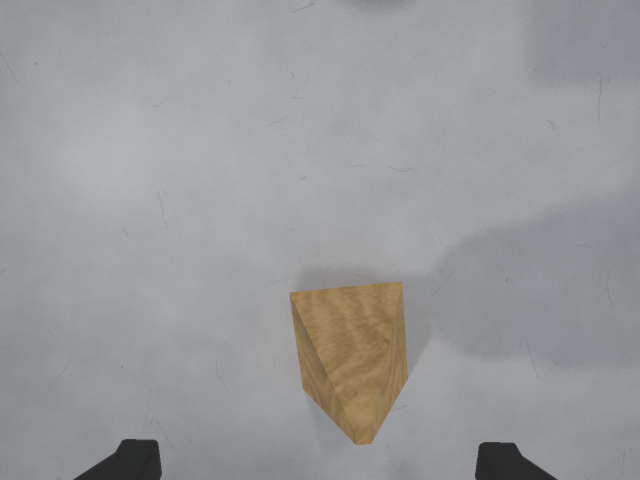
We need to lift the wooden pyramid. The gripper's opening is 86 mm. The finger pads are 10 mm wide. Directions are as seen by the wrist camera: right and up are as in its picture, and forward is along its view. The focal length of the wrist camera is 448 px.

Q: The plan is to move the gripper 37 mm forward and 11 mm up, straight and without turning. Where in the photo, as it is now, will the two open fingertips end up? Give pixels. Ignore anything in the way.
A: [198, 374] and [440, 376]

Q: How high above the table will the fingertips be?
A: 48 mm

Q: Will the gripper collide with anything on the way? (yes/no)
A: no
